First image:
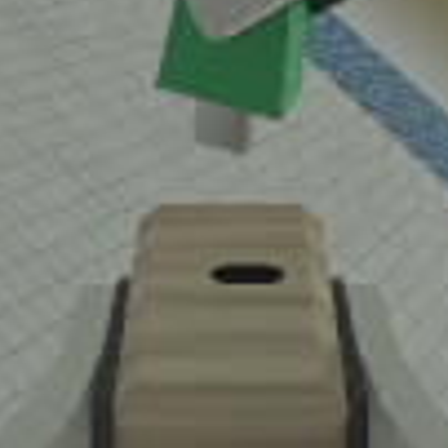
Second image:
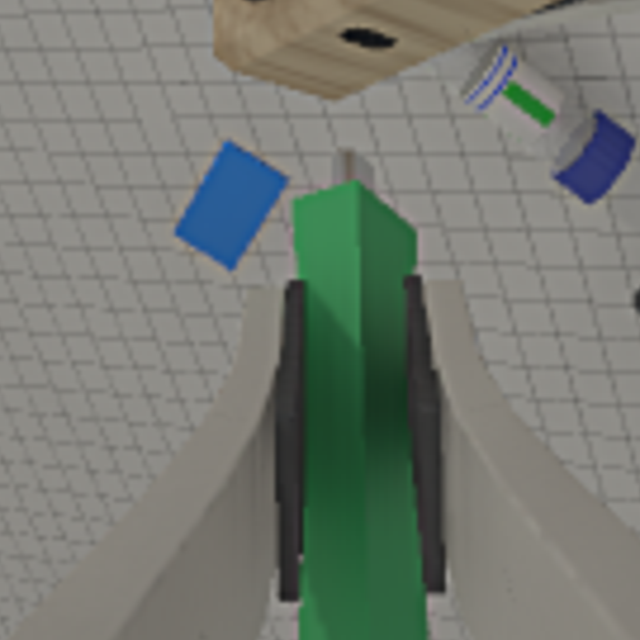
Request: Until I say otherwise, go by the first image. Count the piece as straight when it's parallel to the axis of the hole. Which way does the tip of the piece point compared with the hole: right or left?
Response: Left
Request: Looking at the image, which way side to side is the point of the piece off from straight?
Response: Left
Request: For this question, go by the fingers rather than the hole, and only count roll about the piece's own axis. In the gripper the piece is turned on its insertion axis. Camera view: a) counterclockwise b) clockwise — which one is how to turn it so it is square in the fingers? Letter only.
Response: b
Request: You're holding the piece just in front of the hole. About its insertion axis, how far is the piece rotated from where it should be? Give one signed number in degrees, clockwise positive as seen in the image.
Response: +18°
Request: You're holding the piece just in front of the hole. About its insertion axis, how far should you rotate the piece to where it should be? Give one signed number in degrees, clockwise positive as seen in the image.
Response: -18°
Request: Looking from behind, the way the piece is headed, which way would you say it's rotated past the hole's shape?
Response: Clockwise.
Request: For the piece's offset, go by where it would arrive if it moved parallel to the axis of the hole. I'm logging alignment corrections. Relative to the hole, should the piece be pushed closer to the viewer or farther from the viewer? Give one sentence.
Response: It should be pushed closer to the viewer.
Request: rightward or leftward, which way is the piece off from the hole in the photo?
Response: leftward
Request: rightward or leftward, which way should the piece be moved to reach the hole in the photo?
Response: rightward
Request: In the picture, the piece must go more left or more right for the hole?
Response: More right
